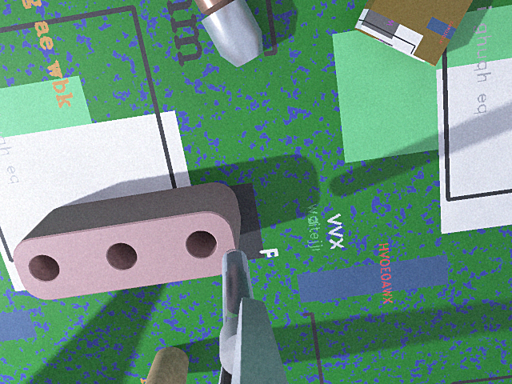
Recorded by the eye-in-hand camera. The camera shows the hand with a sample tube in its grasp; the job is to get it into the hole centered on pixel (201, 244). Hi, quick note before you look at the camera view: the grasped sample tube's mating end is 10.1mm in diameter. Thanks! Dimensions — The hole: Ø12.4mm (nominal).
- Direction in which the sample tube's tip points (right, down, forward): [-0.07, -0.19, 0.98]
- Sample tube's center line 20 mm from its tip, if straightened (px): [231, 286]
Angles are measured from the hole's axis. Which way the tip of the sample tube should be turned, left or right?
It should be turned to the right.
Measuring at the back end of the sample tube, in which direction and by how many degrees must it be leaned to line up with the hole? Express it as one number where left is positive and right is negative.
+3°
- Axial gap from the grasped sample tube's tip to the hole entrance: 0.72 cm
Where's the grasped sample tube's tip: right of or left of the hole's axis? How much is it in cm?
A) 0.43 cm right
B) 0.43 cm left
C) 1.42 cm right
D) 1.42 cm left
C
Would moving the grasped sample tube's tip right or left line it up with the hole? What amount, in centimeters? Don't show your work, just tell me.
1.42 cm left
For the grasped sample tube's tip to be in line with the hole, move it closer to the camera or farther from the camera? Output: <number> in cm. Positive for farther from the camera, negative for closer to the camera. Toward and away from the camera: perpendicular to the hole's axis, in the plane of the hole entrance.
-0.05
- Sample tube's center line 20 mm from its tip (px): [236, 278]
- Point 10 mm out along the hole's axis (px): [198, 256]
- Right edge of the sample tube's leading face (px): [245, 261]
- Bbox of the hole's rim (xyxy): [186, 231, 216, 258]
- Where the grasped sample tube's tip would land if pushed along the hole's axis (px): [235, 251]
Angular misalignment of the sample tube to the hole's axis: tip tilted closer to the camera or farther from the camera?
Farther
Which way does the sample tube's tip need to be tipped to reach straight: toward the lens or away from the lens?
Toward the lens, by 11°.
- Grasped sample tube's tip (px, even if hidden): [234, 260]
